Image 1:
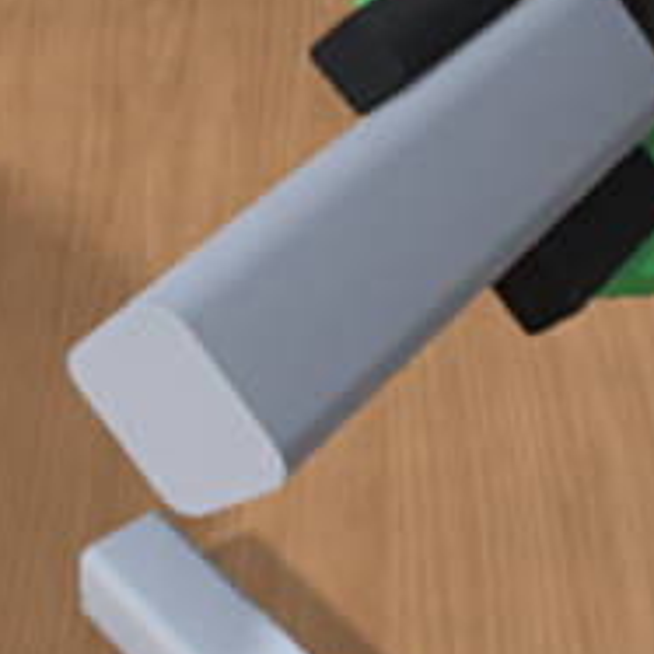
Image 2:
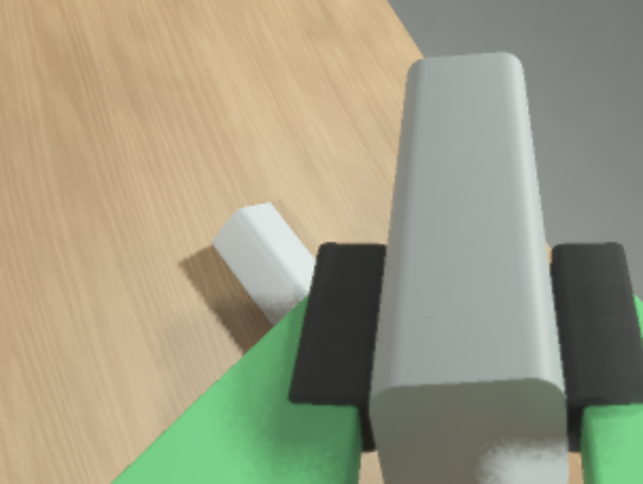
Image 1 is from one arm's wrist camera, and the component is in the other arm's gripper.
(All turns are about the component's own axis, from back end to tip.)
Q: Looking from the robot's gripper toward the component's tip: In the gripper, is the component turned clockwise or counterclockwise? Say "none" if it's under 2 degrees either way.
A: counterclockwise
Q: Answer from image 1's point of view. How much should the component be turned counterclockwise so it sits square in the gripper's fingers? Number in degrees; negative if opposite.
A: 4.6
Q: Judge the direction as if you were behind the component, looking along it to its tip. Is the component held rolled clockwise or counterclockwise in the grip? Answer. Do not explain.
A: counterclockwise
